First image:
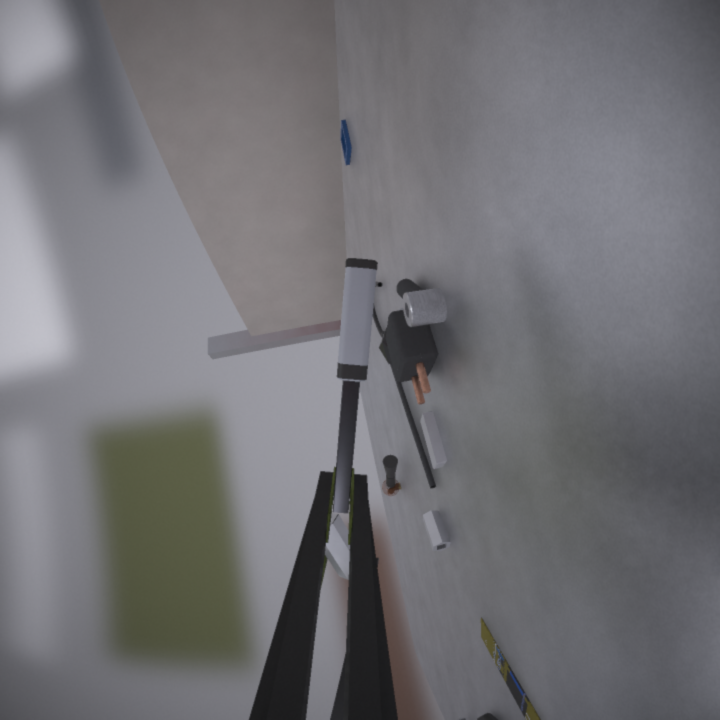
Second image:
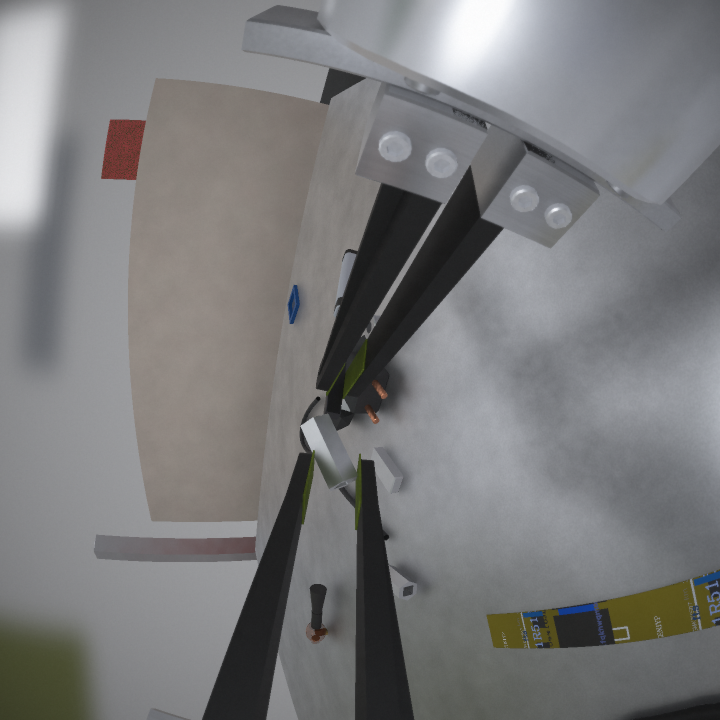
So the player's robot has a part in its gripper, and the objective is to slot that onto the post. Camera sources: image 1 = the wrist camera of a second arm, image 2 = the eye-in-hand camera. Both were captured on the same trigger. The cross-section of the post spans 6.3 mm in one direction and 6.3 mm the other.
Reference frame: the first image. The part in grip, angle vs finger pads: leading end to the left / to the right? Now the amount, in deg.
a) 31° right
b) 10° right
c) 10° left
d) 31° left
d
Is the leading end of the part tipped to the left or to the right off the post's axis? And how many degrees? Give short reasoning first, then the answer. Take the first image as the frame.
Leading end at [323, 521]
20 mm back along its center line: [345, 556]
If it were straight, that would be at [321, 558]
The difference has a component of 23.9 px to the right
At about 2.34 px/mm, that's 23.9 / 2.34 = 10.2 mm
Its tail end leans asin(10.2 / 20) = 31° that way, so its leading end points to the left
Final answer: 31° left
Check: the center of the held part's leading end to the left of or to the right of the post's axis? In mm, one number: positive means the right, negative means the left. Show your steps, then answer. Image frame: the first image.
Leading end at [323, 521], post at [340, 509]
Gap along the axis ≈ 5.2 mm
Pushed straight on, it lands at [324, 510]
Its miss has a component of 16.6 px to the left
Scale that way ≈ 2.47 px/mm
Offset = 16.6 / 2.47 = 6.7 mm
Final answer: -6.7
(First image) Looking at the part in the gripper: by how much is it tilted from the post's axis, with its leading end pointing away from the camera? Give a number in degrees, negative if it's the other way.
5
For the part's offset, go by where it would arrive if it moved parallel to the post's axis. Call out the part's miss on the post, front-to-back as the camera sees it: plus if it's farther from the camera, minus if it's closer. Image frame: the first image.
-2.1 mm
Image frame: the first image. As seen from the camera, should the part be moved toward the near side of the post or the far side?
far
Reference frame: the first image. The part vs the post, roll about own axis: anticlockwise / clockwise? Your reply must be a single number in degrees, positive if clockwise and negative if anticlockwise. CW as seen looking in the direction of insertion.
11
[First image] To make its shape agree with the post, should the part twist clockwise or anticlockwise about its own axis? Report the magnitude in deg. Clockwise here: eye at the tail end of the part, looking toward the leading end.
11° anticlockwise
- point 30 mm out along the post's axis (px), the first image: [336, 564]
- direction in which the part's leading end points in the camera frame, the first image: [-0.44, -0.90, -0.07]
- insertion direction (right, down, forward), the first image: [0.09, -0.99, -0.14]
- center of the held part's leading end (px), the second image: [315, 422]
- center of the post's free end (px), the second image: [331, 415]
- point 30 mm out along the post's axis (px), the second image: [322, 485]
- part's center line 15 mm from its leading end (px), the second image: [330, 455]
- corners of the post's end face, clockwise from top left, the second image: [325, 411], [340, 414], [337, 419], [322, 417]
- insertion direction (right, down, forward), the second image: [0.08, -0.84, 0.54]
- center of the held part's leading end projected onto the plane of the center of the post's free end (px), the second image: [317, 410]
